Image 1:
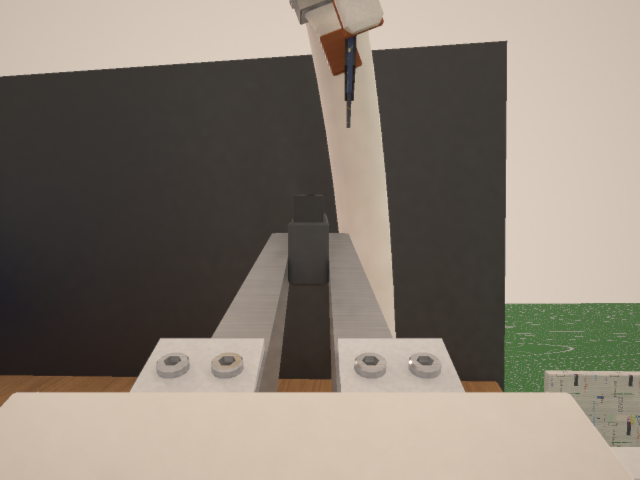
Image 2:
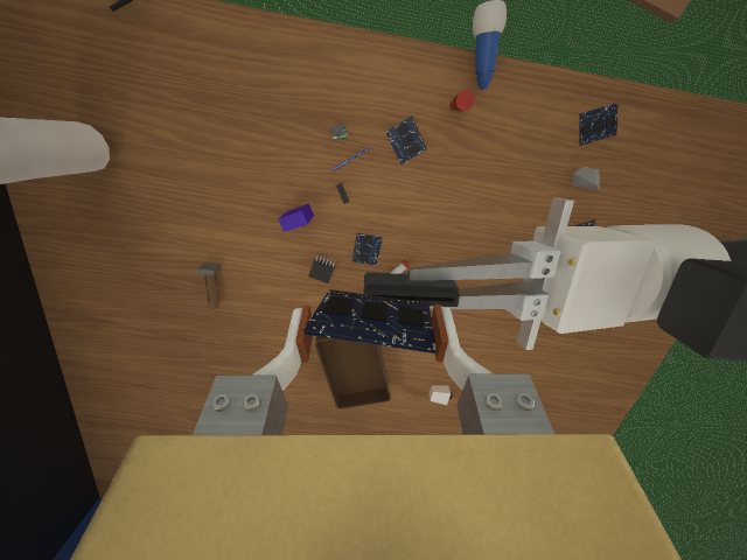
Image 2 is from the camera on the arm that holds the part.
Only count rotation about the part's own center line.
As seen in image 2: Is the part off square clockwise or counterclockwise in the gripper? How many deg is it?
Clockwise, 6.3°
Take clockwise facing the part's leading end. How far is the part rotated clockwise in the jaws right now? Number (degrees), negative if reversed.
-6.3
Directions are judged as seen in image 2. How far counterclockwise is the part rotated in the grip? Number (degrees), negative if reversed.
-6.3
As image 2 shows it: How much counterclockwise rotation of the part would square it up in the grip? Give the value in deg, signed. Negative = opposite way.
+6.3
